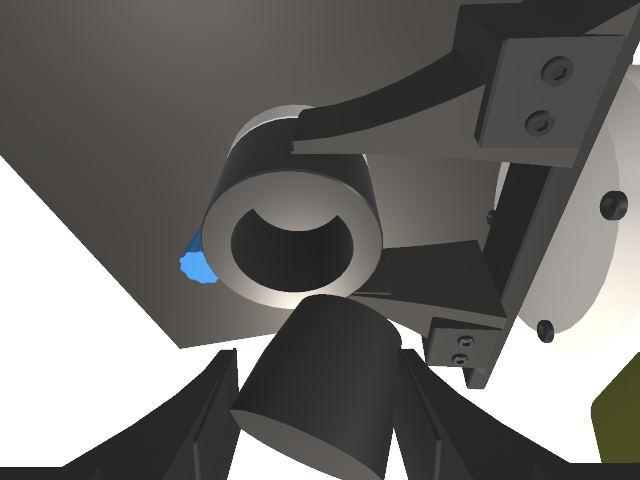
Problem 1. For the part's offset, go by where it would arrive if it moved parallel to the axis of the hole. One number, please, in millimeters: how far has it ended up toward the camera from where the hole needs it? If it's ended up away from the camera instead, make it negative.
-9.1 mm
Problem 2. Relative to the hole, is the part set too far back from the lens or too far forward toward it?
Too far back from the lens, 9.1 mm.
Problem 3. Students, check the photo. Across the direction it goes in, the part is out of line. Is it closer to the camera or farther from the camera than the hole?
Farther
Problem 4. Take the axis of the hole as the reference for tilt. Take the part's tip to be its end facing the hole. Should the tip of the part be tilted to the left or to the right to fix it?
The tip should be tilted to the left.
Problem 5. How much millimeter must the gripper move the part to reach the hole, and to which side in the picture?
11.8 mm to the left
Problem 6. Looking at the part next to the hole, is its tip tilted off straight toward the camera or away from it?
Its tip is tilted off toward the camera.
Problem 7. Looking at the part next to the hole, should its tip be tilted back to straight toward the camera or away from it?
Its tip should be tilted back away from the camera.
